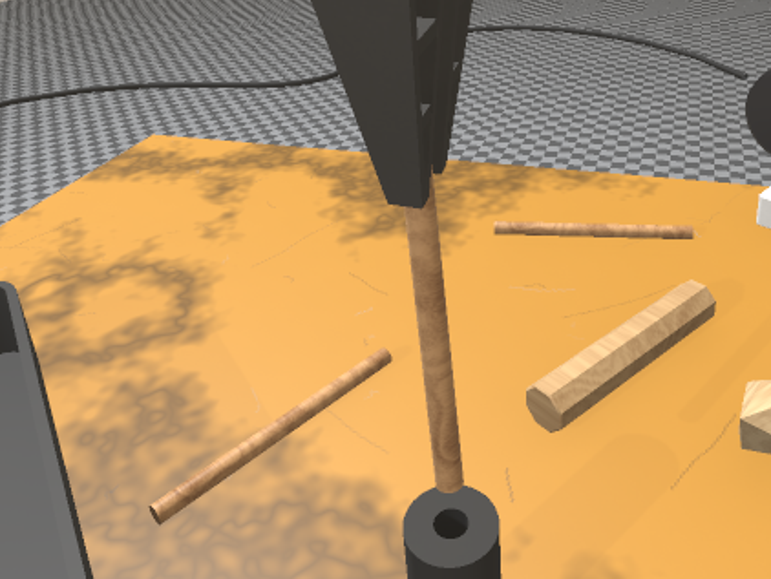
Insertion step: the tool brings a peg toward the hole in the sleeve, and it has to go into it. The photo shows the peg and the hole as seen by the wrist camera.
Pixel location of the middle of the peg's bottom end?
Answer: (449, 482)

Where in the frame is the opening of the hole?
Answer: (450, 523)

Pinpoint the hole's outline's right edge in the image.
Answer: (468, 522)

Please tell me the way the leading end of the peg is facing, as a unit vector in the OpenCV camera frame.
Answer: [0.09, 0.95, 0.29]

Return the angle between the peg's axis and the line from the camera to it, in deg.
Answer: 49 degrees

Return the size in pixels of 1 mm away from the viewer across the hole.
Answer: 4.9

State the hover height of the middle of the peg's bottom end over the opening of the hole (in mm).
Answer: 10 mm

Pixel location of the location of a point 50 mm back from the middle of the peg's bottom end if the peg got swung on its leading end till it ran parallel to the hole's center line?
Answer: (432, 225)

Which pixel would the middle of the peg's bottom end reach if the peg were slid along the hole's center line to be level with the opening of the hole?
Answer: (452, 523)

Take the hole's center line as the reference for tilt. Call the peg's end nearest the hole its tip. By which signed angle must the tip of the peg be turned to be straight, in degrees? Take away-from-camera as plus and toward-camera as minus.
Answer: +6°
